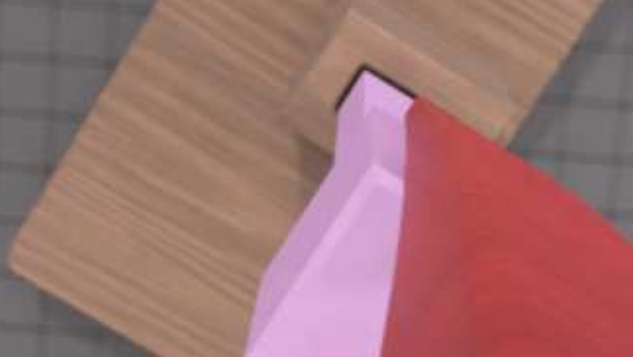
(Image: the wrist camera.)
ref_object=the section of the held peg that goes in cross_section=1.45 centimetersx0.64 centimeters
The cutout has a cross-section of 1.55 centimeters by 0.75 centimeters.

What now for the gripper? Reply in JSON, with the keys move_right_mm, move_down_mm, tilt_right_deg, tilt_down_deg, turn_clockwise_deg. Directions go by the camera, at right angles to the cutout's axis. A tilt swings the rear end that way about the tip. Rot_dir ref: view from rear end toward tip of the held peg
{"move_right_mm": -0.2, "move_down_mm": 0.3, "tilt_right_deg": 0, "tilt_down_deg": 0, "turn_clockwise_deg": 0}
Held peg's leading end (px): [398, 119]
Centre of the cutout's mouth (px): [396, 118]
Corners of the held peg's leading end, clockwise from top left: [364, 70], [457, 127], [431, 167], [338, 111]
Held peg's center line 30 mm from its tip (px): [402, 183]
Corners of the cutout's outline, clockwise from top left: [362, 64], [460, 125], [430, 170], [332, 110]
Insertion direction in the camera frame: [0.00, -0.20, 0.98]
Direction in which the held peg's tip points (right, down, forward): [-0.01, -0.20, 0.98]
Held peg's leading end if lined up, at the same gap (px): [396, 121]
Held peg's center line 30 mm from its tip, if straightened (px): [401, 182]
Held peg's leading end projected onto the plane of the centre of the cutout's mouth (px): [398, 115]
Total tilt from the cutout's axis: 0.4°
